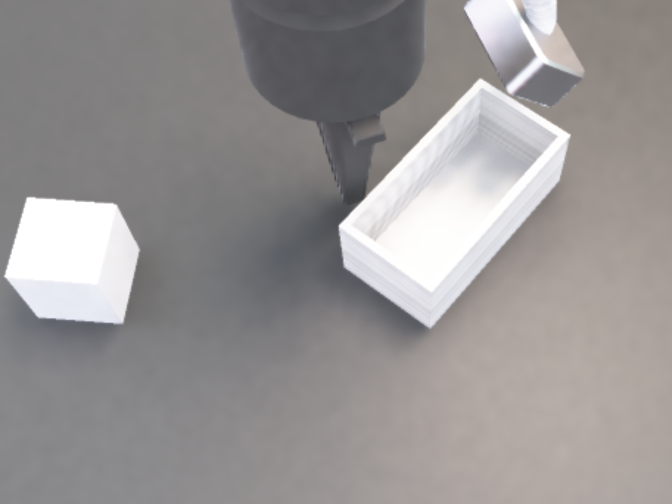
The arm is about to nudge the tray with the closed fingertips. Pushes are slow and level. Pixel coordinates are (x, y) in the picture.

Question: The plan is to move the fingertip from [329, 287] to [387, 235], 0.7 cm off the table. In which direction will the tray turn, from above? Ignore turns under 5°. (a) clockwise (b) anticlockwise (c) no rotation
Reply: a
